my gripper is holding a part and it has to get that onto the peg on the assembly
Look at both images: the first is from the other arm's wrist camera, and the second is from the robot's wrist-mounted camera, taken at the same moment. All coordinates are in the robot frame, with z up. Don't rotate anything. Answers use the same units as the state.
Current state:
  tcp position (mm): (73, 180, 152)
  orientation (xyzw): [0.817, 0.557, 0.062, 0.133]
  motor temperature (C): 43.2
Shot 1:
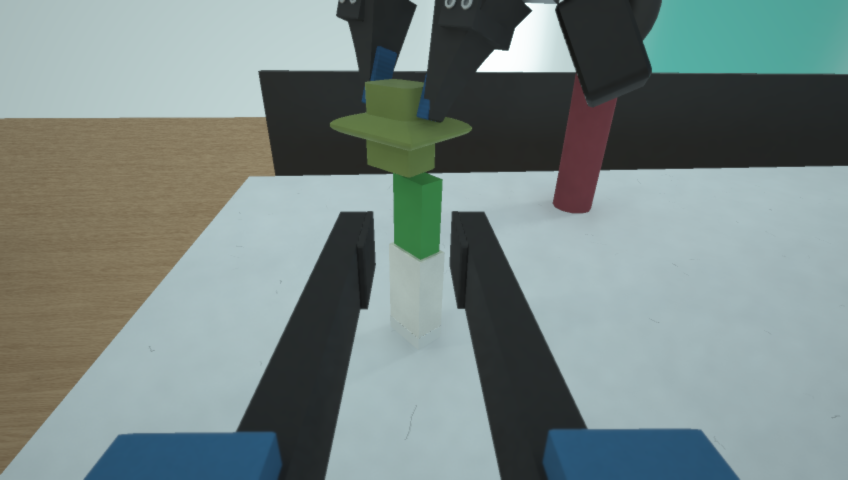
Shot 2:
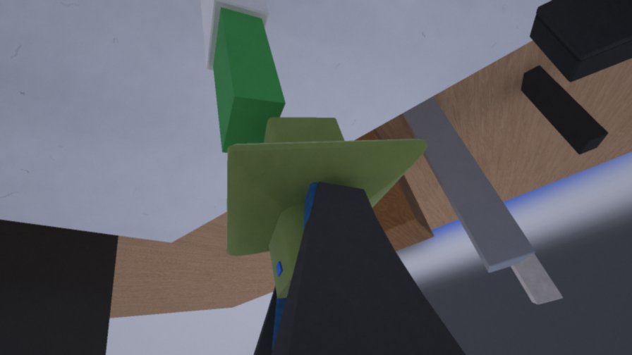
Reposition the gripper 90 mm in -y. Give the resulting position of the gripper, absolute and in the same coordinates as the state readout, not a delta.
(73, 90, 152)
